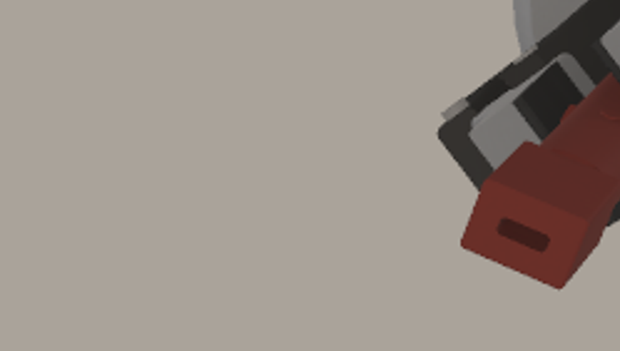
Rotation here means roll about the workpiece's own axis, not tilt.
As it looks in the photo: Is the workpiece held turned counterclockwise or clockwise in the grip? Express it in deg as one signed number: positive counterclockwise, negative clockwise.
31.7
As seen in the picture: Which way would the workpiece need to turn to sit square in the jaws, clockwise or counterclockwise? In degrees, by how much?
31.7 degrees clockwise
